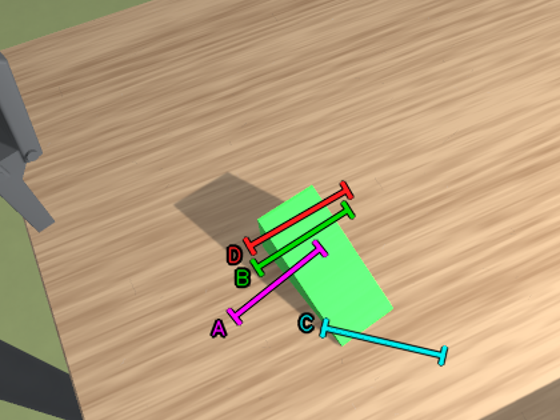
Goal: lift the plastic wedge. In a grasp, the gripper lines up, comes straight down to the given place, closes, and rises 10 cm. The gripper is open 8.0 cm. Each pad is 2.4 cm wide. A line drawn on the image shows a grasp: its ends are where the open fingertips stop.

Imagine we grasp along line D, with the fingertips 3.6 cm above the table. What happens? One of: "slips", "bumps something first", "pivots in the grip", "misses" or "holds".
holds
